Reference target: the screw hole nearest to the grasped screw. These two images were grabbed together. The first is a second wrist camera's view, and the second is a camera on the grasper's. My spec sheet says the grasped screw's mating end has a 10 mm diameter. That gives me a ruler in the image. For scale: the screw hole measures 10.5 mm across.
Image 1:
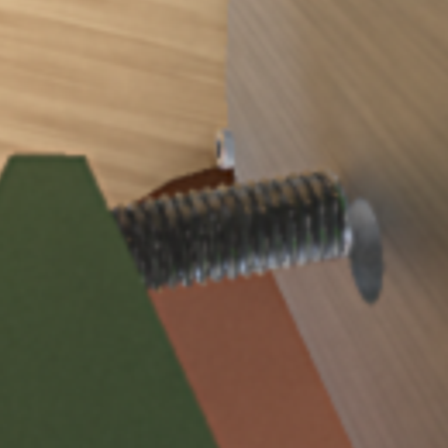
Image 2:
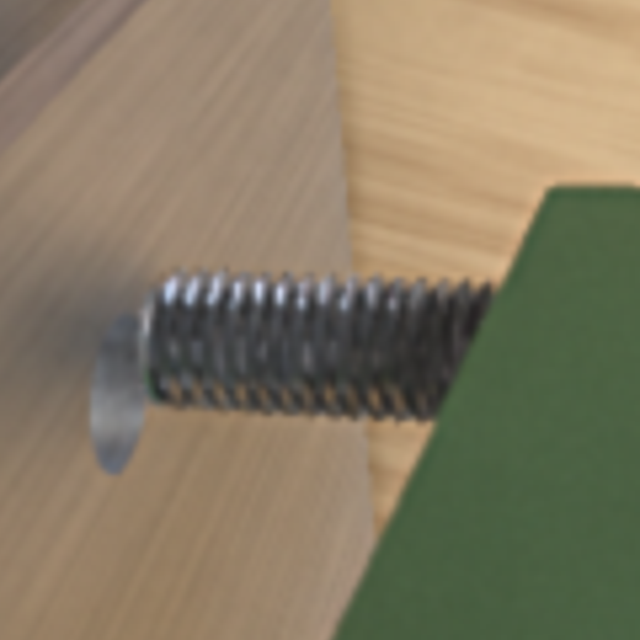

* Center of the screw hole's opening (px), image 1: (364, 251)
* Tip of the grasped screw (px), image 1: (334, 213)
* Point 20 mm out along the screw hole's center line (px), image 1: (167, 260)
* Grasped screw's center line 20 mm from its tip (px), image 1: (154, 244)
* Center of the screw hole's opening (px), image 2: (120, 393)
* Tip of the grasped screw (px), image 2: (167, 337)
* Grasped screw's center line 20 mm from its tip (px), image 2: (438, 350)
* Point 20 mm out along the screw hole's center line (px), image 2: (419, 399)
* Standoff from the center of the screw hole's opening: 0.8 mm
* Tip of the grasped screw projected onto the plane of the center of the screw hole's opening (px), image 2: (156, 337)
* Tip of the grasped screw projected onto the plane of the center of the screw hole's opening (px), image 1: (341, 212)

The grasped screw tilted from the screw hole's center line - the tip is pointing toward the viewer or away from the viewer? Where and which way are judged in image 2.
Away

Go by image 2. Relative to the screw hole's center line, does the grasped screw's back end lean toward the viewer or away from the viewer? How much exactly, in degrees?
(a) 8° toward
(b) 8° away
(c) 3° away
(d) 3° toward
a

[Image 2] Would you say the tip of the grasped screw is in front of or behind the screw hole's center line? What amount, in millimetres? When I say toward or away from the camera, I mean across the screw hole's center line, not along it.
Behind, 6.2 mm

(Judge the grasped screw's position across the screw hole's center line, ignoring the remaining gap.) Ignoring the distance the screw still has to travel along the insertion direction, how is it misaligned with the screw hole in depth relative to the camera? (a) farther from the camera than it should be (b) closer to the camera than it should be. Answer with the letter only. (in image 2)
a

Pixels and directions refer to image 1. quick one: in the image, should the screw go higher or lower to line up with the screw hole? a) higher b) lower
b
